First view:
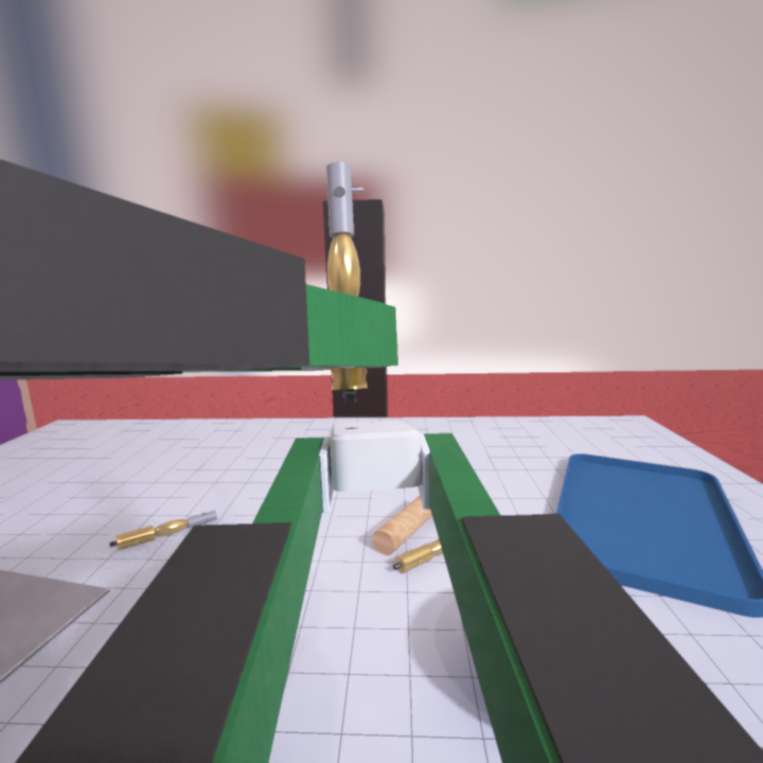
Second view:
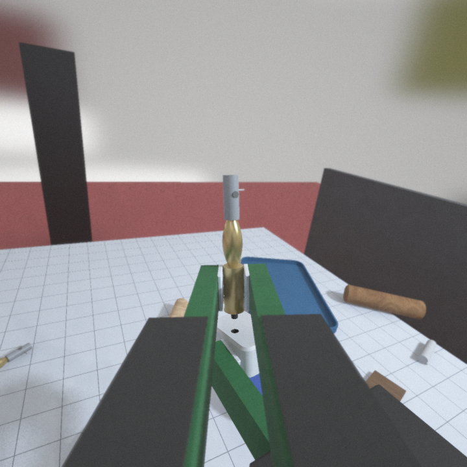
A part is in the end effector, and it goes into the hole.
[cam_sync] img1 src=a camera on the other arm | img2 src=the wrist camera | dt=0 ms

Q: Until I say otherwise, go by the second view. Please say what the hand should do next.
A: It's lined up and straight, so push it straight in.
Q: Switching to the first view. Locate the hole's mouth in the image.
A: x=351, y=428
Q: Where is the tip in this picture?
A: x=350, y=403
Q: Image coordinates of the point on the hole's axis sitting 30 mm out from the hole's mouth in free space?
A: x=346, y=334
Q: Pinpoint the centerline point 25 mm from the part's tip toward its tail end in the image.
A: x=346, y=324
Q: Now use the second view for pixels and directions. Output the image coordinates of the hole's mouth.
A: x=234, y=331
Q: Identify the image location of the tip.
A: x=234, y=317
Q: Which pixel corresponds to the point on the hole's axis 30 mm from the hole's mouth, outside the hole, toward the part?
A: x=233, y=278
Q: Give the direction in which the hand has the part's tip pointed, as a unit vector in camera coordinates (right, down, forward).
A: [0.03, 0.98, 0.22]
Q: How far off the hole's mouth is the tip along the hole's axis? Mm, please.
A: 8.0 mm
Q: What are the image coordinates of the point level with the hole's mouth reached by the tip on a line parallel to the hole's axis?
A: x=234, y=331
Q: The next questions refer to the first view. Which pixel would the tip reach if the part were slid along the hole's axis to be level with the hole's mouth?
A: x=351, y=428
